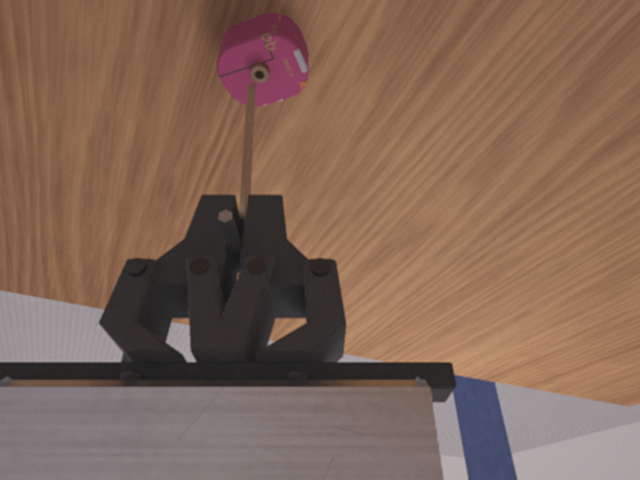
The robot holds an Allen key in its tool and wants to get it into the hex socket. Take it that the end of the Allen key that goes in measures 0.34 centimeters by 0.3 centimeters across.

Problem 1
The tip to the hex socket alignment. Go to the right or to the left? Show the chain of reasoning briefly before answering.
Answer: Tip at (252, 84), hex socket at (259, 75)
Gap along the axis ≈ 8.8 mm
Pushed straight in, it lands at (253, 70)
Its miss has a component of 6.1 px to the left
Scale that way ≈ 2.79 px/mm
Offset = 6.1 / 2.79 = 2.2 mm
So: right
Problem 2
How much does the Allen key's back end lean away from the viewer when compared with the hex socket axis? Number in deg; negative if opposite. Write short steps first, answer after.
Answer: If it were straight, the Allen key would be seen about 36° from end-on
It's seen about 41° from end-on
Its back end leans 41 - 36 = 5° away from the viewer, so its tip points toward the viewer
So: 5
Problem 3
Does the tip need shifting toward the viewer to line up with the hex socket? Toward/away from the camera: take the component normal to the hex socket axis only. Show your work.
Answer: Tip at (252, 84), hex socket at (259, 75)
Gap along the axis ≈ 8.8 mm
Pushed straight in, it lands at (253, 70)
Its miss has a component of 3.8 px toward the viewer
Scale that way ≈ 2.38 px/mm
Offset = 3.8 / 2.38 = 1.6 mm
So: no
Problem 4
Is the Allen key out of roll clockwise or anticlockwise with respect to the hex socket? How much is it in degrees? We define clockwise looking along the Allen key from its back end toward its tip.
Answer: Unclear from this view: probably between 45 degrees clockwise and 15 degrees clockwise. I'd look again from closer, or from another side.
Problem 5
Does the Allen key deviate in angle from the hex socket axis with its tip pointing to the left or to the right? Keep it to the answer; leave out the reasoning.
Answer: left
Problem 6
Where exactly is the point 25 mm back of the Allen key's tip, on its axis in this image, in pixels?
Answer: (248, 138)
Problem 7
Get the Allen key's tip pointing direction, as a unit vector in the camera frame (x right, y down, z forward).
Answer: [-0.04, -0.86, 0.50]
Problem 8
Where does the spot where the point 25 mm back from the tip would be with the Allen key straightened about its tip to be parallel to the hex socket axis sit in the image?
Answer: (245, 132)
